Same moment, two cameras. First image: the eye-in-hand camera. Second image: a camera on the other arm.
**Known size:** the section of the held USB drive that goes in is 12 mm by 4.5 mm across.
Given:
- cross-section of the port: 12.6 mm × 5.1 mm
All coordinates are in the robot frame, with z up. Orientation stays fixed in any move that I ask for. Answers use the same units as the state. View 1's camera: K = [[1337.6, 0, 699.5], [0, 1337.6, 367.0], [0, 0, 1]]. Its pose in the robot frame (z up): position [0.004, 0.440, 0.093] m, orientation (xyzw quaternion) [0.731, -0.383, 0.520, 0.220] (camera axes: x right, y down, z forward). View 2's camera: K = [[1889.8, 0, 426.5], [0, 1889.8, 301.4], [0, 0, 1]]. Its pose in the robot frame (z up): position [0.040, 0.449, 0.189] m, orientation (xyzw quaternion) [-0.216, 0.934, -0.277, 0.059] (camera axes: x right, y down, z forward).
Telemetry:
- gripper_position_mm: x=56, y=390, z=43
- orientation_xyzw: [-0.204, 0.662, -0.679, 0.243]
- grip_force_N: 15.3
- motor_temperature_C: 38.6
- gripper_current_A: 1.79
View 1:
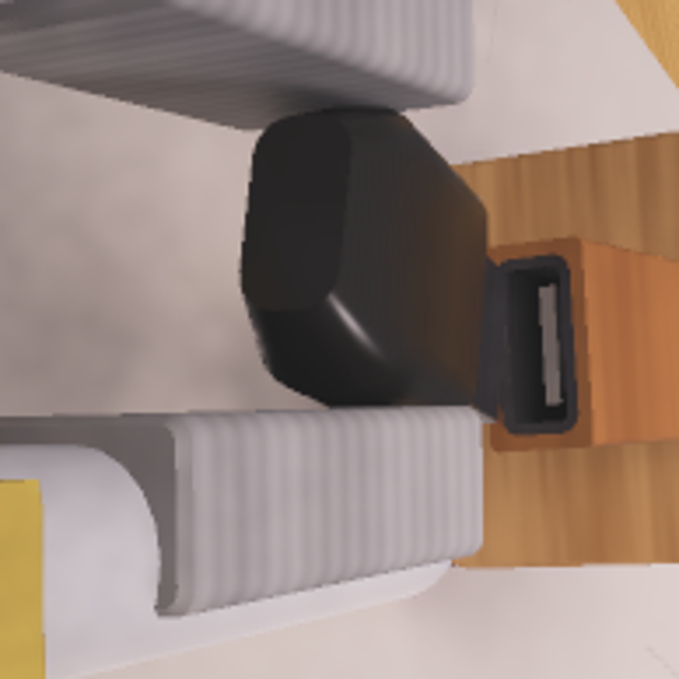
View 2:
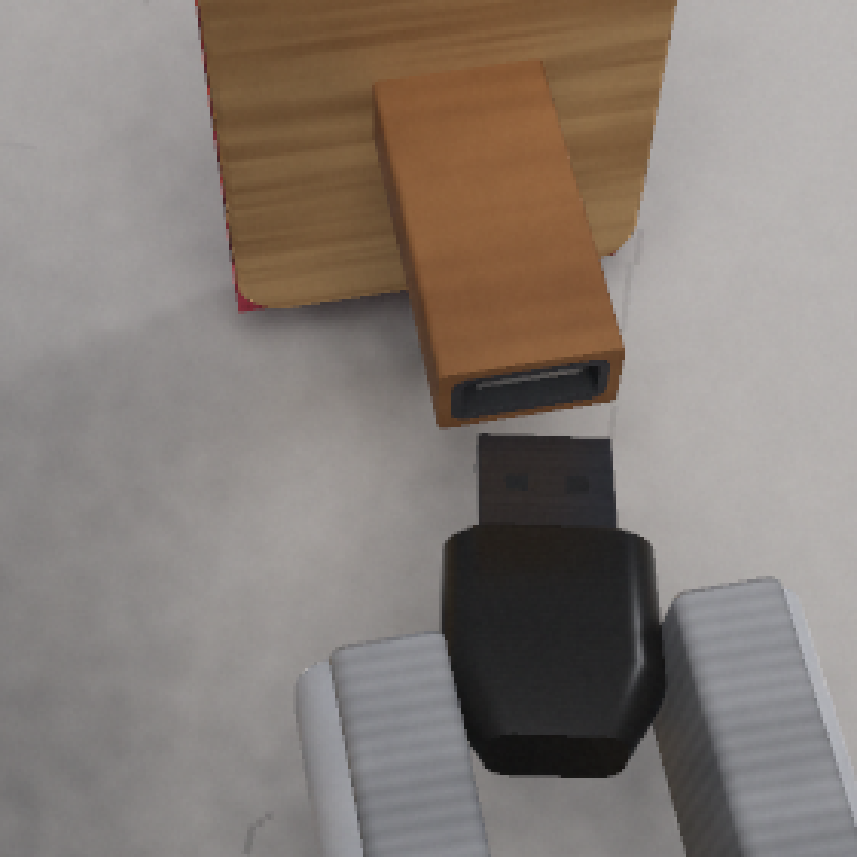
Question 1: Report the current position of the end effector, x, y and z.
x=56, y=390, z=43

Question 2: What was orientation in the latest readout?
[-0.204, 0.662, -0.679, 0.243]

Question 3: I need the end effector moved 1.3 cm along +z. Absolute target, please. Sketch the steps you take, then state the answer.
Now at x=56, y=390, z=43
Move by x=0, y=0, z=13
x: 56 + 0 = 56
y: 390 + 0 = 390
z: 43 + 13 = 56
Final answer: x=56, y=390, z=56
